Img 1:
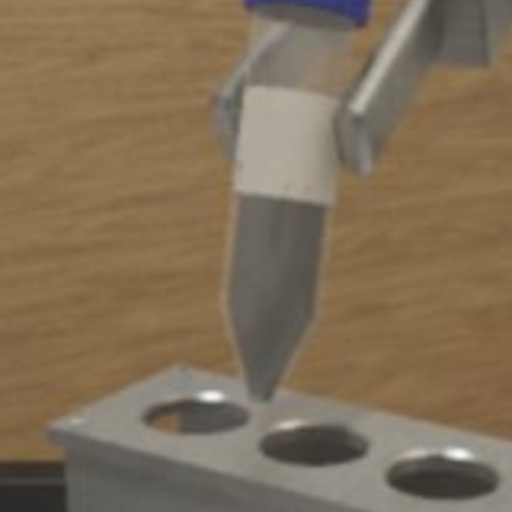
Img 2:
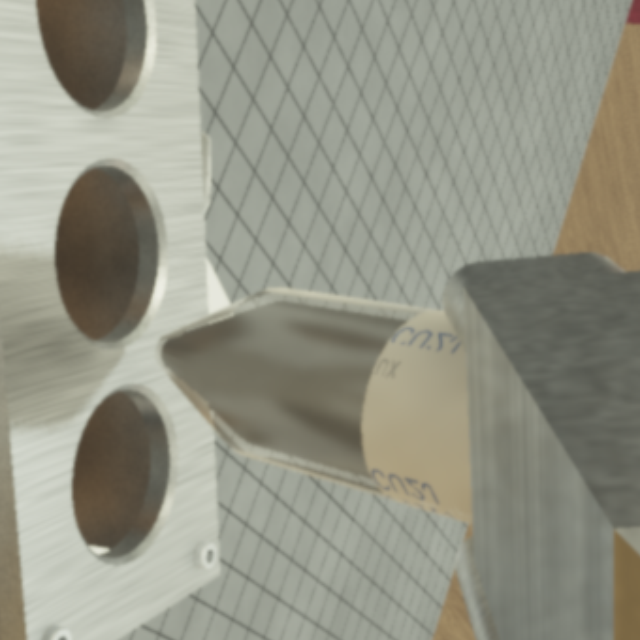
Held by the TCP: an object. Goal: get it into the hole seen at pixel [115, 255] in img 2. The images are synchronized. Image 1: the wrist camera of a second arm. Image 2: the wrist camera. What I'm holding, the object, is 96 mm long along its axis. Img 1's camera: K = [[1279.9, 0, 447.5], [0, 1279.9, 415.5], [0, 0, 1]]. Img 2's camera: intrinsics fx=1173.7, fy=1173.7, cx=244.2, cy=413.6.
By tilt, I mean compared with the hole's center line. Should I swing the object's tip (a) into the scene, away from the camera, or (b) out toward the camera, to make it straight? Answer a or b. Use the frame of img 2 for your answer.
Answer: b
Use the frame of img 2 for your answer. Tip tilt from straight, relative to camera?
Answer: 16° away from the camera.
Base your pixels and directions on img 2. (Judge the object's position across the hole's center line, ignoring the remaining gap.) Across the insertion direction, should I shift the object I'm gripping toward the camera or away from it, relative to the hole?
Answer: I should shift it toward the camera.
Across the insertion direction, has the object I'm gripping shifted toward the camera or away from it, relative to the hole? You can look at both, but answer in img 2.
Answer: It has shifted away from the camera.
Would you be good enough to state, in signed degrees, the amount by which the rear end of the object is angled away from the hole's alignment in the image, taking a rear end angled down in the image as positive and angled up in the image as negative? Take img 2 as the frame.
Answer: +5°
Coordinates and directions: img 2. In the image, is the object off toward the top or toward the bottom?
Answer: Bottom
